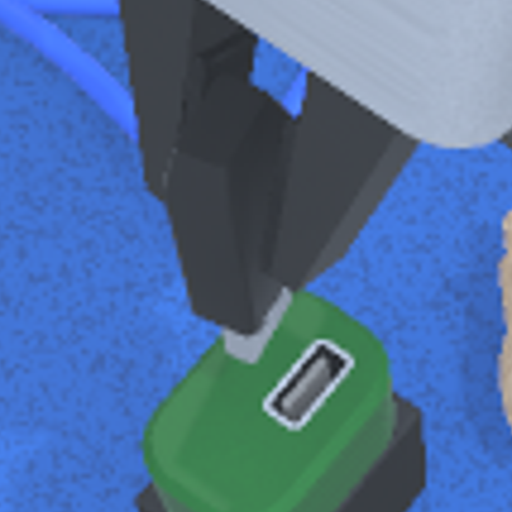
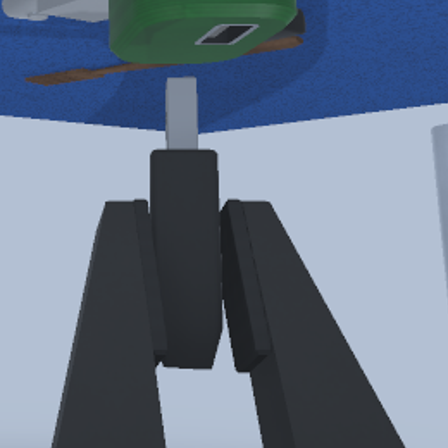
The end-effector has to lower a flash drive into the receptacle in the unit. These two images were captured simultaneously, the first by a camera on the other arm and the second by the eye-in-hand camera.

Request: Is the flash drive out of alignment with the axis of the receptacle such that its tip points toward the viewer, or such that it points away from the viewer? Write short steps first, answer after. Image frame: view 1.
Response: If it were straight, the flash drive would be seen about 29° from end-on
It's seen about 33° from end-on
Its back end leans 33 - 29 = 4° away from the viewer, so its tip points toward the viewer
=> toward

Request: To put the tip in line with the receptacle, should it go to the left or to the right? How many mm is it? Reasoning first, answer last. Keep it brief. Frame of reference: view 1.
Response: Tip at [259, 326], receptacle at [308, 383]
Gap along the axis ≈ 8.6 mm
Pushed straight in, it lands at [266, 354]
Its miss has a component of 35.2 px to the left
Scale that way ≈ 6.8 px/mm
Offset = 35.2 / 6.8 = 5.2 mm
=> 5.2 mm right

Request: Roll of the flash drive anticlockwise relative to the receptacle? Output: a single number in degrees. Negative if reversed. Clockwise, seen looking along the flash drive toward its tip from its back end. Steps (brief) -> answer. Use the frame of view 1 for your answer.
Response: Across its tip, its midline runs from [245, 321] to [273, 332]
Matched to the receptacle, that would run from [247, 318] to [271, 335]
So it's rolled about 12° anticlockwise
=> 12

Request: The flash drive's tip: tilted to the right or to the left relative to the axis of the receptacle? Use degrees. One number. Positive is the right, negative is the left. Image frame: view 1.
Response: -2

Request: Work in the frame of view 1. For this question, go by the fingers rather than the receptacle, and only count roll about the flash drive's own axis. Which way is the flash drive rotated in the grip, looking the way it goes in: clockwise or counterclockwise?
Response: counterclockwise

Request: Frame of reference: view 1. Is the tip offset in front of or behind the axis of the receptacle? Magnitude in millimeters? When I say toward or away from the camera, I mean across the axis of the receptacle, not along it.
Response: 5.9 mm behind

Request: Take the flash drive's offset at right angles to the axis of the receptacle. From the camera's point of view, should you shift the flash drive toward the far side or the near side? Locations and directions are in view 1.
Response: The near side
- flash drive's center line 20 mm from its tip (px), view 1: [244, 242]
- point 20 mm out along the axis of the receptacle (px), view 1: [295, 317]
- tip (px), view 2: [180, 86]
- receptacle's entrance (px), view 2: [225, 34]
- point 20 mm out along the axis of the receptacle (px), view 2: [231, 155]
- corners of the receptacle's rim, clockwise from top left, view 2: [198, 43], [221, 25], [254, 25], [228, 43]
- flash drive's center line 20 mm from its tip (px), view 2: [182, 208]
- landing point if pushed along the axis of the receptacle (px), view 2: [177, 35]

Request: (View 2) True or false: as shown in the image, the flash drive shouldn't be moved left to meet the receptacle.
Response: True
